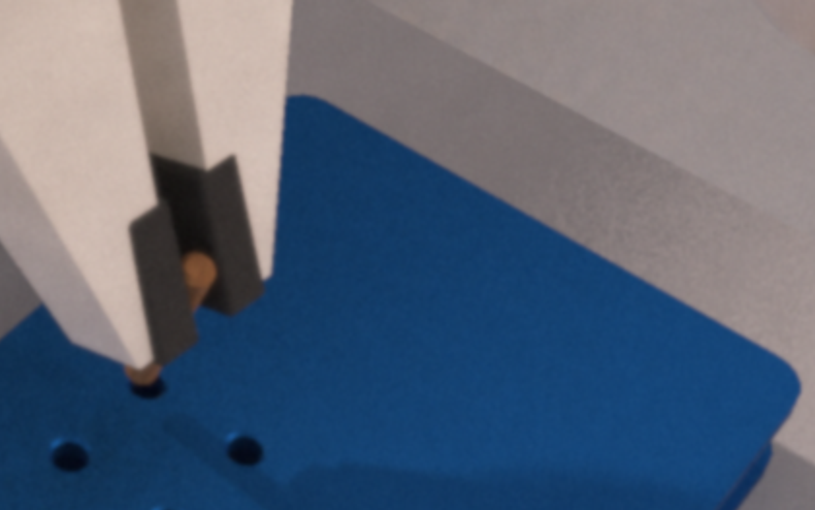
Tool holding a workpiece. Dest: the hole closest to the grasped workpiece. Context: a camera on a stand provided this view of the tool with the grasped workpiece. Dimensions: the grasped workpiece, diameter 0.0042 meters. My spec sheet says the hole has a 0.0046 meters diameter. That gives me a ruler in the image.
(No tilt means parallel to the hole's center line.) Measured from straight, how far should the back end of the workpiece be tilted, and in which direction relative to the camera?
16°, away from the camera
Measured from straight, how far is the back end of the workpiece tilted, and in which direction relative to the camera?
16°, toward the camera
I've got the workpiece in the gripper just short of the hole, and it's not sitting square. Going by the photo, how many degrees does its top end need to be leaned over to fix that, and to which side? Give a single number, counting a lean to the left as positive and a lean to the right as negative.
9°
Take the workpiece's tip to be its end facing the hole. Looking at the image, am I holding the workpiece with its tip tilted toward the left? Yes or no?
Yes
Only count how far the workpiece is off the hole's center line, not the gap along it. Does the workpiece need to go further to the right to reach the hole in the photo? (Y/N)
Y
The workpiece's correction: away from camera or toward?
Away from the camera.
